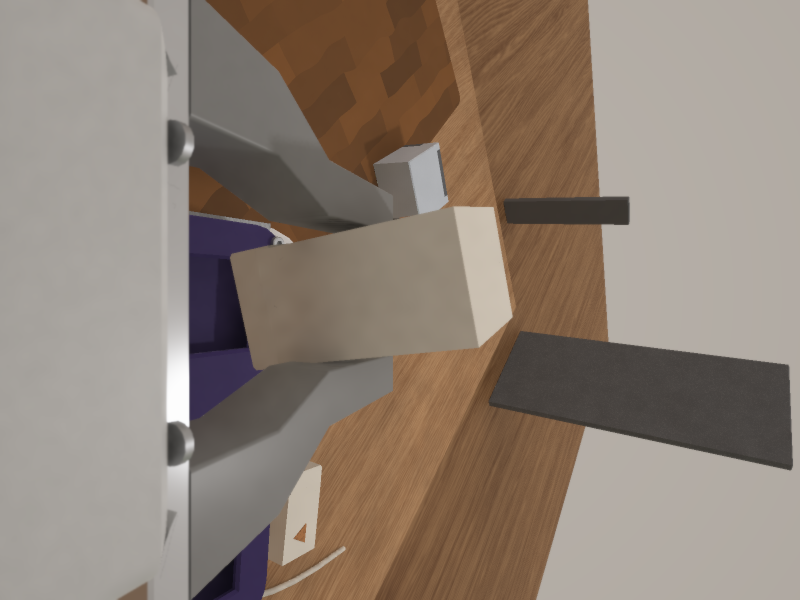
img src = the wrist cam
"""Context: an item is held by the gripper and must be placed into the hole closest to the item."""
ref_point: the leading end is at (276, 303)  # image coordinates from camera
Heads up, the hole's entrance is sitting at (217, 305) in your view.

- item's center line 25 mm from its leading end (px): (361, 289)
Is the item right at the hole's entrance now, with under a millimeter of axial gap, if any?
no
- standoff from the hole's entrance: 29.1 mm
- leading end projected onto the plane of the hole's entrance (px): (203, 293)
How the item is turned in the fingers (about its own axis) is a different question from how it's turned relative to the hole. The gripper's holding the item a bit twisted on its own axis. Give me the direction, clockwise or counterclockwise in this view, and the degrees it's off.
Counterclockwise, 8.5°
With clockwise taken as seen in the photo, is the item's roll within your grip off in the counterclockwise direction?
Yes
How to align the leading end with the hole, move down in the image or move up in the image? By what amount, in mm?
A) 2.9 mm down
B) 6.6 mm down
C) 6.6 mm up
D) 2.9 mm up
A
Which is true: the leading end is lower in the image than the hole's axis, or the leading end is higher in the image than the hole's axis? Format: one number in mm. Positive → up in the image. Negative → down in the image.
2.9
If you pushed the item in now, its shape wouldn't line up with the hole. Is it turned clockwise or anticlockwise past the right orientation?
It's turned anticlockwise past it.
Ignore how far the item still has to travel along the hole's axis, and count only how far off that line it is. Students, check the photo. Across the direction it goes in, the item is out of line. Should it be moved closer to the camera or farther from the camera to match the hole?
Farther
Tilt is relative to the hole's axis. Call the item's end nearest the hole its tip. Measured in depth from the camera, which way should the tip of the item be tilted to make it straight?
Away from the camera
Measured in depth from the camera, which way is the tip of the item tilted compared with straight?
Toward the camera
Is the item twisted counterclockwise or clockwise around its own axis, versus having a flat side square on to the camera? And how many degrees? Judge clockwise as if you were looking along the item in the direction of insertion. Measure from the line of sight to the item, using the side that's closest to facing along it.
3.6° counterclockwise
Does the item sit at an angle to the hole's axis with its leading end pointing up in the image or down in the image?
down
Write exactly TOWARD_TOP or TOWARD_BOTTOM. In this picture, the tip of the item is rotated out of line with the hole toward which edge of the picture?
TOWARD_BOTTOM
